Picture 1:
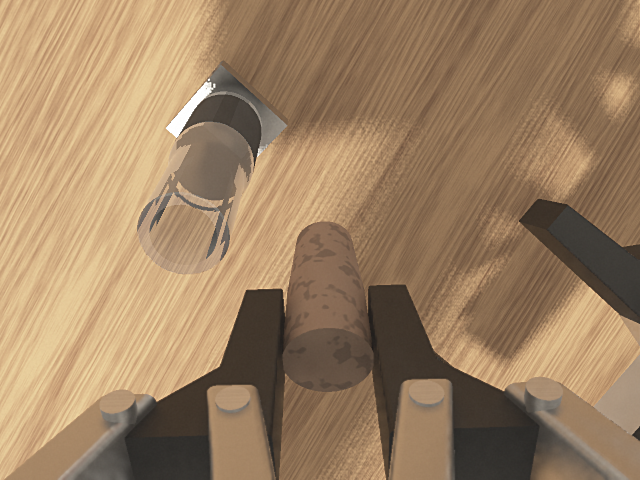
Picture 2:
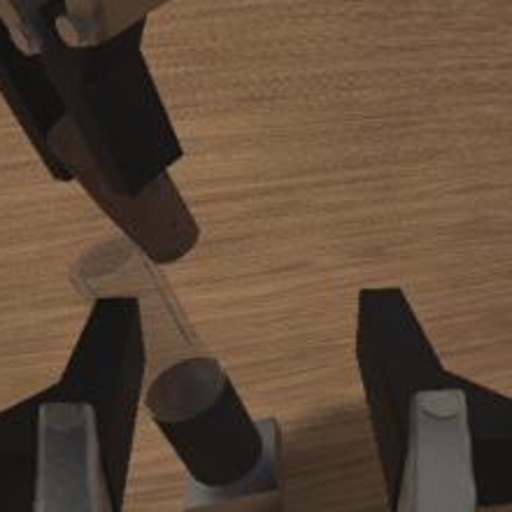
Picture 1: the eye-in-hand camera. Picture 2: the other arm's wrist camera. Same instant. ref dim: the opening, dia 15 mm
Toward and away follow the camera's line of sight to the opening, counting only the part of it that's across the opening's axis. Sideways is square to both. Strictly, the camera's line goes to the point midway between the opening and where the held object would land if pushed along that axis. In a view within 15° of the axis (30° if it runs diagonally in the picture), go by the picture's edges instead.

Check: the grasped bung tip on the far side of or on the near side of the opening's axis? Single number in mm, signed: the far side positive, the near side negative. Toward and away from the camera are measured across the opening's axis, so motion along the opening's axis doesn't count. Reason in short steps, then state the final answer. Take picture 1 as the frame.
Picture 1: tip at (324, 244), opening at (183, 235)
Picture 2: tip at (174, 242), opening at (106, 257)
Let g be the gap along the axis, d the offset away from picture 1's camera, and s the offset to the right in picture 1
s ≈ 29.9 mm
In picture 1 it looks -8.8 mm out along the axis: 0.49 g + 0.85 d - 0.19 s = -8.8
In picture 2 it looks -4.2 mm out along the axis: 0.89 g - 0.05 d - 0.46 s = -4.2
Solving: g = 10.2 mm, d = -9.5 mm
Final answer: -9.5
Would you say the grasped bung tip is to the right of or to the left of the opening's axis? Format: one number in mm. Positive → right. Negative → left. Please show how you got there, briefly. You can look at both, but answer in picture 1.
Tip at (324, 244), opening at (183, 235)
Gap along the axis ≈ 10.2 mm
Pushed straight in, it lands at (323, 222)
Its miss has a component of 135.4 px right
Scale that way ≈ 4.54 px/mm
Offset = 135.4 / 4.54 = 29.8 mm
Final answer: 29.8
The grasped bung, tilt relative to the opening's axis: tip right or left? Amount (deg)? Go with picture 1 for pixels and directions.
2 degrees left
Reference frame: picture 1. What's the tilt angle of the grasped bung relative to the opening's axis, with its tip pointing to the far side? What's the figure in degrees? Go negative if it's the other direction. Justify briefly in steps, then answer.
Tip at (324, 244)
30 mm back along its center line: (327, 350)
If it were straight, that would be at (327, 329)
The difference has a component of 22.4 px to the far side
At about 4.97 px/mm, that's 22.4 / 4.97 = 4.5 mm
Its back end leans asin(4.5 / 30) = 9° that way, so its tip points to the near side
Final answer: -9
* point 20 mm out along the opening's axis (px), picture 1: (164, 281)
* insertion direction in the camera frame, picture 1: [0.00, -0.48, 0.88]
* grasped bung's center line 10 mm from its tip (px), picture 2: (147, 207)
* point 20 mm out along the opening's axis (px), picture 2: (67, 189)
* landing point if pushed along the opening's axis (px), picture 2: (194, 281)
